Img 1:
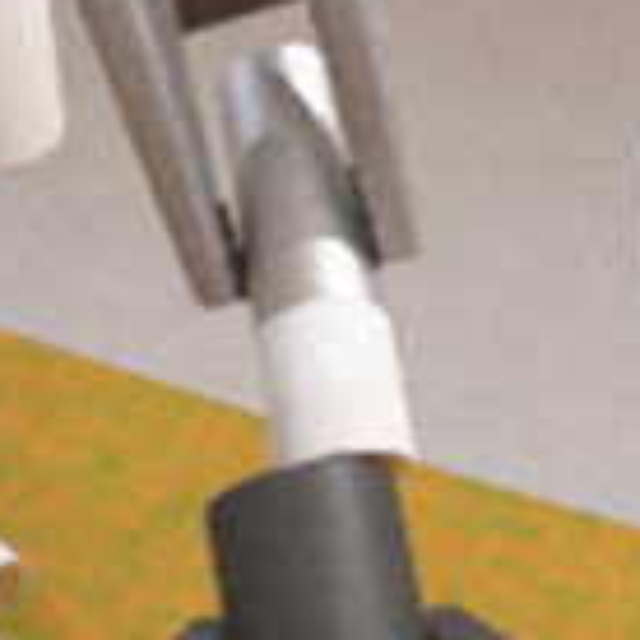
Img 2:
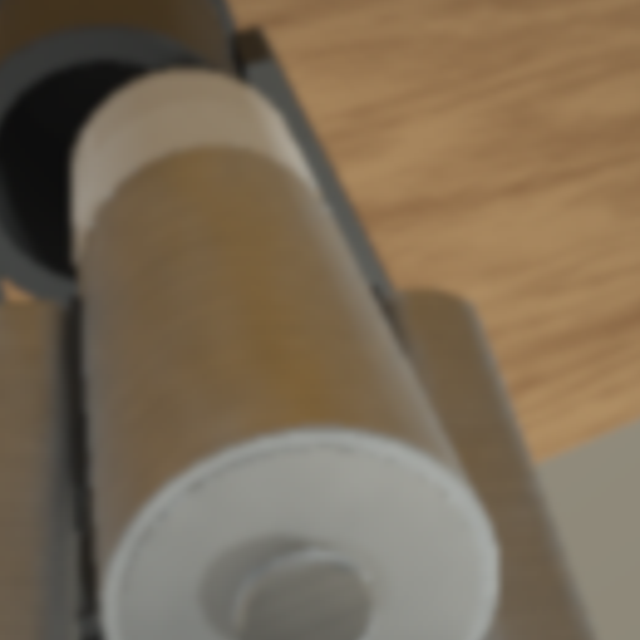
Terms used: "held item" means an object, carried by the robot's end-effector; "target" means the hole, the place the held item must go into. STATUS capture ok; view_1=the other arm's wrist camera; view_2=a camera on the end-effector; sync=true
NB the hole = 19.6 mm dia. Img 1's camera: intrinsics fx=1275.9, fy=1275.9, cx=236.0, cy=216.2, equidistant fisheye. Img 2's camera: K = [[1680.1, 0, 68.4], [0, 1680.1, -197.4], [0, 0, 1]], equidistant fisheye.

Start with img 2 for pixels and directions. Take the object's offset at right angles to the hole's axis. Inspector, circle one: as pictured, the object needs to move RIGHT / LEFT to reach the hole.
Left
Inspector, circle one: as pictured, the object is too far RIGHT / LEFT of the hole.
Right
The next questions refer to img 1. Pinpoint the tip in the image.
(346, 477)
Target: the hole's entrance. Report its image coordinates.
(299, 496)
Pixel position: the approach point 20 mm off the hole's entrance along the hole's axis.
(272, 361)
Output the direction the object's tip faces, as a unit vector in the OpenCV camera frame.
[0.12, 0.84, -0.53]
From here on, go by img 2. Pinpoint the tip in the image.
(184, 177)
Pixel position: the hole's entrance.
(104, 174)
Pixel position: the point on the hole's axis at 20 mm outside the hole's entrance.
(103, 260)
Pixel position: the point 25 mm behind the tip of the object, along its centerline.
(216, 289)
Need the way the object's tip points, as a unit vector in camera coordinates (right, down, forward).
[-0.02, -0.09, 1.00]
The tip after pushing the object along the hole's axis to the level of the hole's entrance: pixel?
(184, 173)
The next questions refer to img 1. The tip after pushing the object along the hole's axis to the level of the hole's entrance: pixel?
(347, 484)
